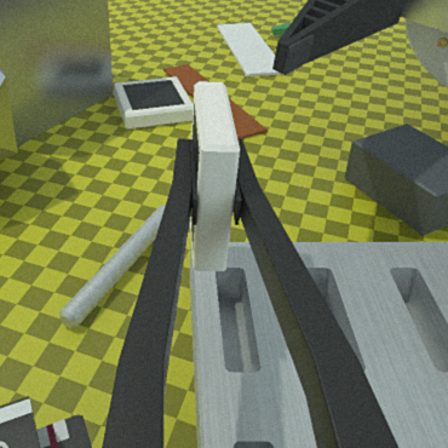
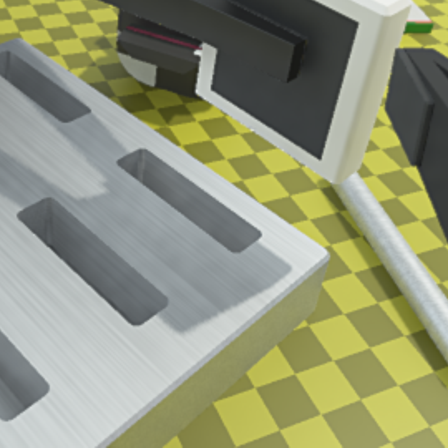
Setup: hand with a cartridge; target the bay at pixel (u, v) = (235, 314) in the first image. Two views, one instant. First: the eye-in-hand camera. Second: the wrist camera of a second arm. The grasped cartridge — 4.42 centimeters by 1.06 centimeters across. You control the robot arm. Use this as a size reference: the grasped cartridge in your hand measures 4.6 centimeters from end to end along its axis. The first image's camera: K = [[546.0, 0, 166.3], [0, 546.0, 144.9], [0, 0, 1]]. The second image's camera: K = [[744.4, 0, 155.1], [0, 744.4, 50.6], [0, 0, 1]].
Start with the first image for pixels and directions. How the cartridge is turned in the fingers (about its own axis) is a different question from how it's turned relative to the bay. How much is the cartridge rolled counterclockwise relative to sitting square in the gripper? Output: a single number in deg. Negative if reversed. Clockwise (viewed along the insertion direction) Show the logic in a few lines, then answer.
Across its lower end, its midline runs from (193, 228) to (216, 229)
Square in the fingers, that would run from (193, 228) to (216, 229)
So it's rolled about 0°
Answer: 0
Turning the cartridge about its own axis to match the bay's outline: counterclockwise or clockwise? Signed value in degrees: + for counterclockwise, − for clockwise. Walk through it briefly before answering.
Across its lower end, its midline runs from (193, 228) to (216, 229)
Matched to the bay, that would run from (193, 228) to (216, 229)
So it's rolled about 0°
Answer: 0
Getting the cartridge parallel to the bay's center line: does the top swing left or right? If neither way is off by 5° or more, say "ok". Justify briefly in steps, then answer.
Lower end at (205, 228)
30 mm back along its center line: (211, 155)
If it were straight, that would be at (208, 157)
The difference has a component of 2.2 px right
At about 3.15 px/mm, that's 2.2 / 3.15 = 0.7 mm
Its top leans asin(0.7 / 30) = 1° that way, so its lower end points left
Answer: ok
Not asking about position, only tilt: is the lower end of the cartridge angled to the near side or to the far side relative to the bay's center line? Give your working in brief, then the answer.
If it were straight, the cartridge would be seen about 49° from end-on
It's seen about 51° from end-on
Its top leans 51 - 49 = 2° to the far side, so its lower end points to the near side
Answer: Near side
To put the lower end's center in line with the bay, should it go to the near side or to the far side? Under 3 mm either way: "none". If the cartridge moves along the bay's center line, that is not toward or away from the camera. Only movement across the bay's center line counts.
Near side
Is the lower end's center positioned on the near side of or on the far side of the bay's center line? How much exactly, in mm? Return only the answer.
Far side, 13.8 mm
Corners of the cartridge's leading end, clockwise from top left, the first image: (191, 193), (212, 194), (221, 271), (196, 270)
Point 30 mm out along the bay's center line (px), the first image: (242, 251)
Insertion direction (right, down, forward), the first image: [0.00, 0.84, 0.54]
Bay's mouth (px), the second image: (185, 196)
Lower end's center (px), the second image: (272, 131)
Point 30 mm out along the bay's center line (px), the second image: (198, 103)
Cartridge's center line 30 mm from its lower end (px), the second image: (296, 26)
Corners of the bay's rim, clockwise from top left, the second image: (113, 162), (143, 146), (265, 234), (236, 255)
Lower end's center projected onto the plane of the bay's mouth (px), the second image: (256, 210)
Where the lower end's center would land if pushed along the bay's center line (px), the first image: (202, 281)
